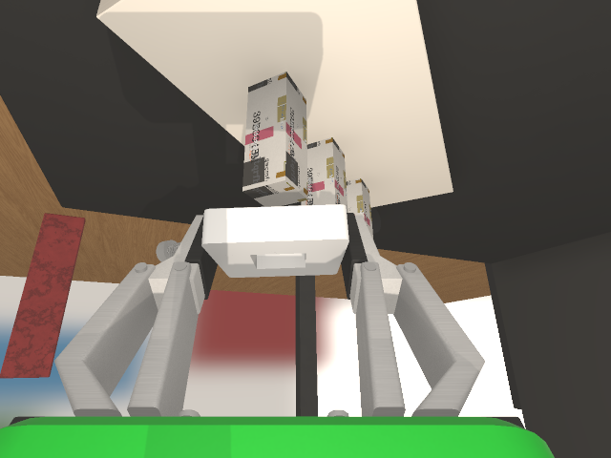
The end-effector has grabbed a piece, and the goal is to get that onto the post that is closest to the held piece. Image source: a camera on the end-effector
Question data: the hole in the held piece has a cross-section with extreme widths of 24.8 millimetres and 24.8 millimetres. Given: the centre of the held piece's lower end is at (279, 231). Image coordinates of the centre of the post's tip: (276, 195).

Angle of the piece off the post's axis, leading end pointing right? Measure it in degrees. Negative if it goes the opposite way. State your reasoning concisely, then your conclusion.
Leading end at (279, 231)
10 mm back along its center line: (279, 251)
If it were straight, that would be at (278, 251)
The difference has a component of 0.5 px right
At about 2.08 px/mm, that's 0.5 / 2.08 = 0.2 mm
Its back end leans asin(0.2 / 10) = 1° that way, so its leading end points left
Final answer: -1
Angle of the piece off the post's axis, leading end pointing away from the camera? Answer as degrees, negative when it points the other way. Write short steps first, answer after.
If it were straight, the piece would be seen about 70° from end-on
It's seen about 69° from end-on
Its back end leans 70 - 69 = 1° closer to the camera, so its leading end points farther from the camera
Final answer: 1
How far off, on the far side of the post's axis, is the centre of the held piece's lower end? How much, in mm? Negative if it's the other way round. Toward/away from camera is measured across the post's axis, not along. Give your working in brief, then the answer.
Leading end at (279, 231), post at (276, 195)
Gap along the axis ≈ 18.1 mm
Pushed straight on, it lands at (279, 198)
Its miss has a component of 2.2 px farther from the camera
Scale that way ≈ 0.86 px/mm
Offset = 2.2 / 0.86 = 2.6 mm
Final answer: 2.6
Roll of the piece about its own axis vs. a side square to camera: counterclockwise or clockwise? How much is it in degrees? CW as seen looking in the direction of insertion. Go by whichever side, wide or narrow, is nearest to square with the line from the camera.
4° counterclockwise
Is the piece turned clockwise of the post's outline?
Yes.
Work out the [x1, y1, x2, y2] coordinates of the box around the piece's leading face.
[202, 203, 346, 251]
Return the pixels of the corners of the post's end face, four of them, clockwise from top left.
(242, 191), (285, 180), (308, 200), (268, 208)
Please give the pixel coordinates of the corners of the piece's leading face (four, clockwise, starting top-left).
(202, 208), (346, 203), (334, 248), (230, 251)
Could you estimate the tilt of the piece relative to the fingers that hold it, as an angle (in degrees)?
35
